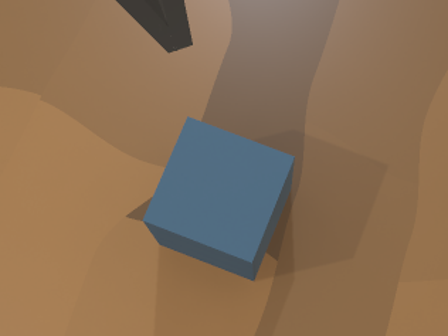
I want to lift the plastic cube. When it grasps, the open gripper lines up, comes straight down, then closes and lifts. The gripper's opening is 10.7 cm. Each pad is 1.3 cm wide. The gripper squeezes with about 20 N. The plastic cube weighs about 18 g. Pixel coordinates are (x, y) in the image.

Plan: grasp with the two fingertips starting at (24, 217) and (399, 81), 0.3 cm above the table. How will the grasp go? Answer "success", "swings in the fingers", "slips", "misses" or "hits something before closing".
slips
